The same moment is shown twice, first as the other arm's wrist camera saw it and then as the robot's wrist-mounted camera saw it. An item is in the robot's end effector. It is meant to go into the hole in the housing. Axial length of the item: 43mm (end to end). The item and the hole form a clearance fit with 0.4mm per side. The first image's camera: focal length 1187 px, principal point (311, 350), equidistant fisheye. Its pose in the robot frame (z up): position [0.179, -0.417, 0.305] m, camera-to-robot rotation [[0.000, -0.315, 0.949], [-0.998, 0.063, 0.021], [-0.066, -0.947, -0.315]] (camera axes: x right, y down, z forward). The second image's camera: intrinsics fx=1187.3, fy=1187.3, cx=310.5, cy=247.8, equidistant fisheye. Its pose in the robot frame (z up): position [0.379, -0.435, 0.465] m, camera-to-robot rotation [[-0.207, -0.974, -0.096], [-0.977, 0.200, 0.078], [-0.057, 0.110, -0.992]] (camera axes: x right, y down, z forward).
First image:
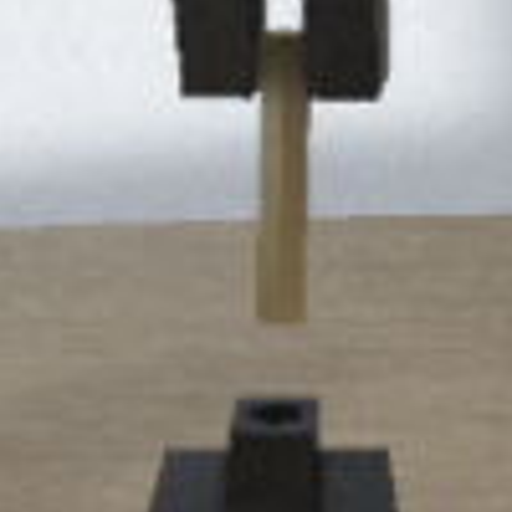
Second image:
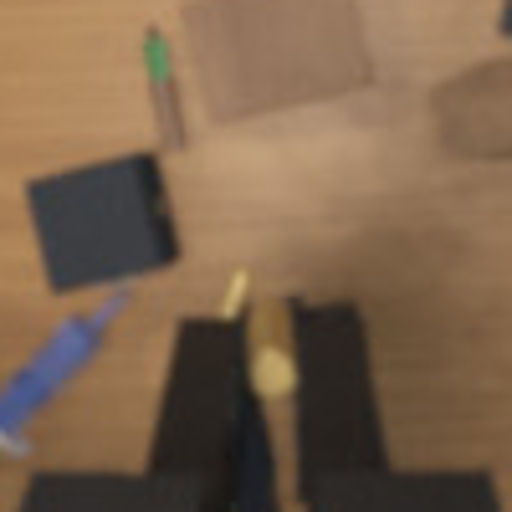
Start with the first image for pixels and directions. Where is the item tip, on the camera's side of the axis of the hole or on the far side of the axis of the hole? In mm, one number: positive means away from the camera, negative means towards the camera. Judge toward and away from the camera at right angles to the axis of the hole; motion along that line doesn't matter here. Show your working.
Tip at (281, 318), hole at (275, 413)
Gap along the axis ≈ 11.7 mm
Pushed straight in, it lands at (282, 392)
Its miss has a component of 21.2 px away from the camera
Scale that way ≈ 2.42 px/mm
Offset = 21.2 / 2.42 = 8.8 mm
Answer: 8.8
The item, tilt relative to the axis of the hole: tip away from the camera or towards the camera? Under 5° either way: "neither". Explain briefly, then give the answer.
If it were straight, the item would be seen about 73° from end-on
It's seen about 70° from end-on
Its back end leans 73 - 70 = 3° towards the camera, so its tip points away from the camera
Answer: neither
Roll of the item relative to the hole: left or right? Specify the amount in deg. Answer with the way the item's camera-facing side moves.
Unclear from this view: probably between 32° left and 2° left. I'd look again from closer, or from another side.
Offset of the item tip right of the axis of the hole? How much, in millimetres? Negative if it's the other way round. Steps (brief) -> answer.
Tip at (281, 318), hole at (275, 413)
Gap along the axis ≈ 11.7 mm
Pushed straight in, it lands at (282, 392)
Its miss has a component of 7.1 px right
Scale that way ≈ 6.77 px/mm
Offset = 7.1 / 6.77 = 1.0 mm
Answer: 1.0
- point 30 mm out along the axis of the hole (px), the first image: (273, 208)
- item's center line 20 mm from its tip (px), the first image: (284, 186)
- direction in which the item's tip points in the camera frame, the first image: [-0.02, 0.93, 0.36]
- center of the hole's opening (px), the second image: (277, 352)
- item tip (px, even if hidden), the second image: (270, 317)
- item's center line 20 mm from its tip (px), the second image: (271, 341)
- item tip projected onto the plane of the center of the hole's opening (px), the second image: (272, 307)
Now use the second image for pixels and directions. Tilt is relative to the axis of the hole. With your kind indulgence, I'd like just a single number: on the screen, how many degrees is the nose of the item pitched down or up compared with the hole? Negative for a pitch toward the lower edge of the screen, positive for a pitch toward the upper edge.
+2°
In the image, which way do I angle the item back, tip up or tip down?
Tip down
